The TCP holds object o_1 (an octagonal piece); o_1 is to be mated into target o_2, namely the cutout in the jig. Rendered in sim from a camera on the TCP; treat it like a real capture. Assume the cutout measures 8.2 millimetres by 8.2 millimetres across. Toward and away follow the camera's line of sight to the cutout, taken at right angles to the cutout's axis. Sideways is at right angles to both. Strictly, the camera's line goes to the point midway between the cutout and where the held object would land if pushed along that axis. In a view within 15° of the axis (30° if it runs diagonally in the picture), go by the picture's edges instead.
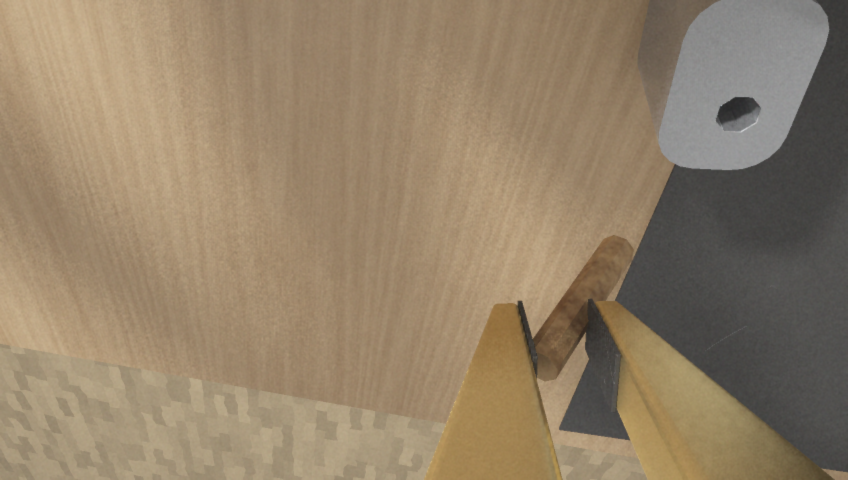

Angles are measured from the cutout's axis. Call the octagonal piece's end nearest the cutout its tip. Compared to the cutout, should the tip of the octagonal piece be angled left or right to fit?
Left.
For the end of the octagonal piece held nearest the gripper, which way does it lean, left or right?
left
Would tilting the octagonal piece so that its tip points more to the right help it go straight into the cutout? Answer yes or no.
no
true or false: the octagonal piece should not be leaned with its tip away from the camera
true
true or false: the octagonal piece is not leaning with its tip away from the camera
false
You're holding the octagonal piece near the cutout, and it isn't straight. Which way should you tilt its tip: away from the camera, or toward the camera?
toward
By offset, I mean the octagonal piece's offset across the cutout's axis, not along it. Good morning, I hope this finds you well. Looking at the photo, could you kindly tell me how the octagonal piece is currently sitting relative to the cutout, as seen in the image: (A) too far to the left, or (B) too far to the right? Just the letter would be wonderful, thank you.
A
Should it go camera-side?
Yes.
